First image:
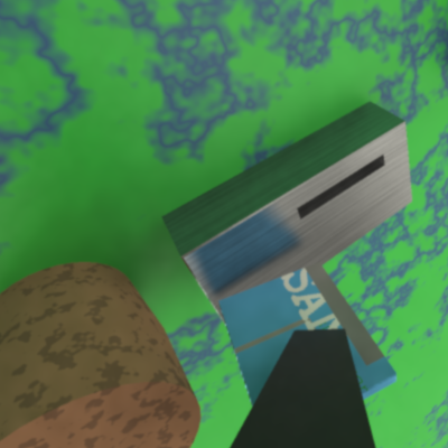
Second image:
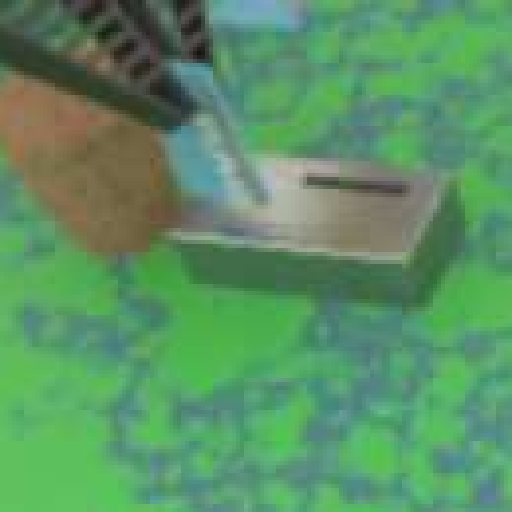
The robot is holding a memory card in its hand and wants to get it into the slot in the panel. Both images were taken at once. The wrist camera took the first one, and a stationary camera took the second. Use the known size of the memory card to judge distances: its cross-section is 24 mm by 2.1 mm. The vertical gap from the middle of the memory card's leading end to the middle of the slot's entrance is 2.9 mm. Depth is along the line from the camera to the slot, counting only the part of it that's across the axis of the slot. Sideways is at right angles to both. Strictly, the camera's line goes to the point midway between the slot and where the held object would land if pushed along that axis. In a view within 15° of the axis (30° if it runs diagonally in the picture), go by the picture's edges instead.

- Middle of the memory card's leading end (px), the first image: (271, 283)
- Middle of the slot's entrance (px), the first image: (343, 185)
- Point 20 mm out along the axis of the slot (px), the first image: (400, 234)
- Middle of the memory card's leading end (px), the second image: (230, 198)
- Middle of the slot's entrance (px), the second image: (354, 185)
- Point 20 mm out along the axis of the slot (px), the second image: (323, 109)
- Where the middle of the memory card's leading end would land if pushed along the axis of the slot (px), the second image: (235, 209)
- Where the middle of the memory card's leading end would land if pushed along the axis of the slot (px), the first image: (266, 274)
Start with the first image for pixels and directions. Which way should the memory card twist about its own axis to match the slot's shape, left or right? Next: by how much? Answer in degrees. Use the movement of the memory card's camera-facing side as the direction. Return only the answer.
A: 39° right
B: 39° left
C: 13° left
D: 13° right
C
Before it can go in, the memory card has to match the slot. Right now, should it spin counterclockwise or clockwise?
counterclockwise
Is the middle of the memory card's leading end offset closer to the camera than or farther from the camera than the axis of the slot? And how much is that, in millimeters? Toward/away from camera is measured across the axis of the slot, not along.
Farther, 4.4 mm
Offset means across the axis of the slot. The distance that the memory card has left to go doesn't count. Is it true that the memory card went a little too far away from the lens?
Yes
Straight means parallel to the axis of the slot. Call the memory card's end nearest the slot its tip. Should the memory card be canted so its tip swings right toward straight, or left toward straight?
Left
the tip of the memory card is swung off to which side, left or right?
right
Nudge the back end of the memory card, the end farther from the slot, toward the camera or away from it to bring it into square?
Away from it
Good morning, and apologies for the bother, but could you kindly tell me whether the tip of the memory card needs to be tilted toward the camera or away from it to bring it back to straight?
Toward
